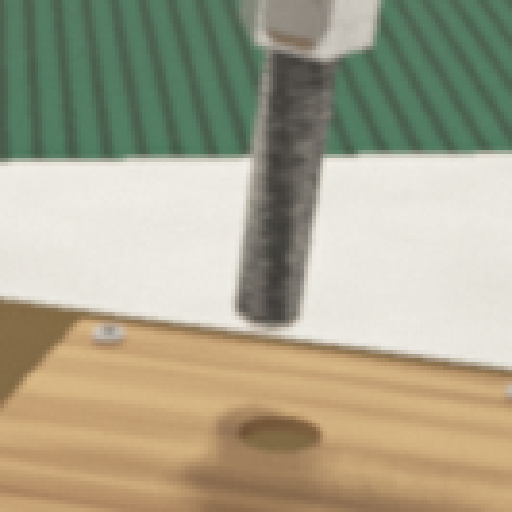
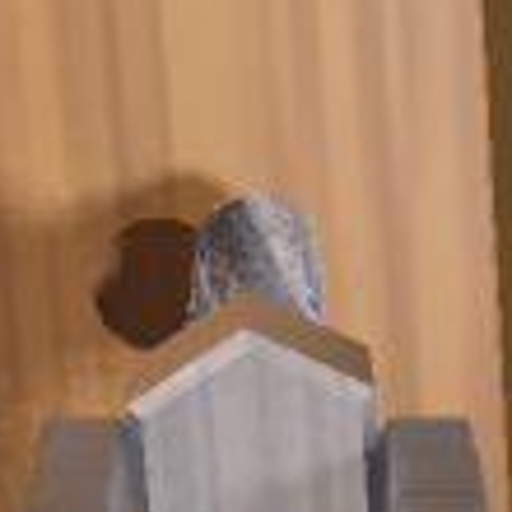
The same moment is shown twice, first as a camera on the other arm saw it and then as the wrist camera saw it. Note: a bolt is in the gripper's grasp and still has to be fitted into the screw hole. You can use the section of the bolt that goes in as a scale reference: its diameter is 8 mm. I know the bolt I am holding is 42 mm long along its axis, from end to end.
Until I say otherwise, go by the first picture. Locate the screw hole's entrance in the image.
(279, 433)
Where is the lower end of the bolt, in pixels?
(266, 313)
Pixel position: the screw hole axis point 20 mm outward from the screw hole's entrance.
(284, 265)
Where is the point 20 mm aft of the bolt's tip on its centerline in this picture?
(288, 151)
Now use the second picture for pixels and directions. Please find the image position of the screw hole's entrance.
(160, 286)
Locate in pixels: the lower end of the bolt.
(255, 251)
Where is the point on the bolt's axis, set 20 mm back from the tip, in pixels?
(255, 343)
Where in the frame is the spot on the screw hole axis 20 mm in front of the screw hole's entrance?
(172, 335)
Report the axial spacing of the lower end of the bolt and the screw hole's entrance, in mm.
11.4 mm
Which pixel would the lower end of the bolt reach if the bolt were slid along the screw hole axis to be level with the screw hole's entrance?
(243, 227)
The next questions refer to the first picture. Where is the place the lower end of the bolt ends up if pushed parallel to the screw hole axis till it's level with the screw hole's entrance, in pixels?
(264, 406)
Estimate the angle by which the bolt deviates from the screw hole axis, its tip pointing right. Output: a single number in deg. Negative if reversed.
-6
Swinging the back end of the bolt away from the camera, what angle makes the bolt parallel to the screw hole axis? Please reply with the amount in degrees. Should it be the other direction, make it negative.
+6
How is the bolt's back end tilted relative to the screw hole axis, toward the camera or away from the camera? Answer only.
toward
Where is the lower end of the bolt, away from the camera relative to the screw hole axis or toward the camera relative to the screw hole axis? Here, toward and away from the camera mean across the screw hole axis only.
away
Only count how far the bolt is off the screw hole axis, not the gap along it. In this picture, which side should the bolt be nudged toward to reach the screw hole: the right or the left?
It should be nudged toward the right.
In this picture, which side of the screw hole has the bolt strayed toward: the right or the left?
It has strayed toward the left.
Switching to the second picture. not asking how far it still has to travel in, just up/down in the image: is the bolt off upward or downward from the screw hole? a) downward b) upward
b
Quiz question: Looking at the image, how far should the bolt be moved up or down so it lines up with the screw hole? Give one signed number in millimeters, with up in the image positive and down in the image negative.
-4.0 mm
